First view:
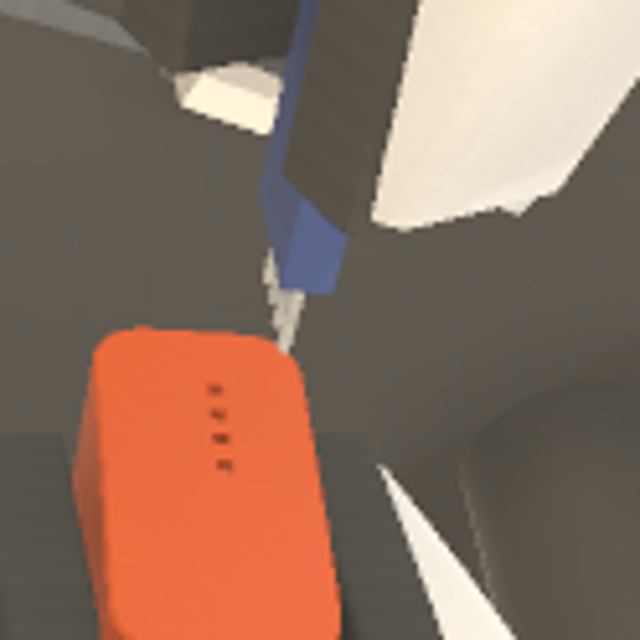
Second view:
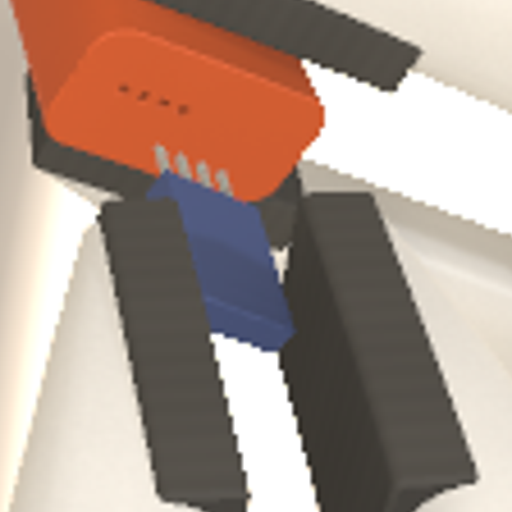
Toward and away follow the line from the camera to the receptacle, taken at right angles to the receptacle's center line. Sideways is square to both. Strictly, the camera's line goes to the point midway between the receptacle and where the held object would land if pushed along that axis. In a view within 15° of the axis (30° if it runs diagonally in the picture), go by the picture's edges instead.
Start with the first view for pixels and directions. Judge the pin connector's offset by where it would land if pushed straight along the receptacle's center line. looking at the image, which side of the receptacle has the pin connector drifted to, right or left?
right

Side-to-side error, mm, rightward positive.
1.9 mm

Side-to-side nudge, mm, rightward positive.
-1.9 mm

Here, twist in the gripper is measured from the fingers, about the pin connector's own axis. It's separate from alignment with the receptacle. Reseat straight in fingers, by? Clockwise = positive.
-28°

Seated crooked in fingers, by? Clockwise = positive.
+28°

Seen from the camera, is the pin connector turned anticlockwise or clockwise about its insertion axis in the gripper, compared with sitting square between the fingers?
Clockwise
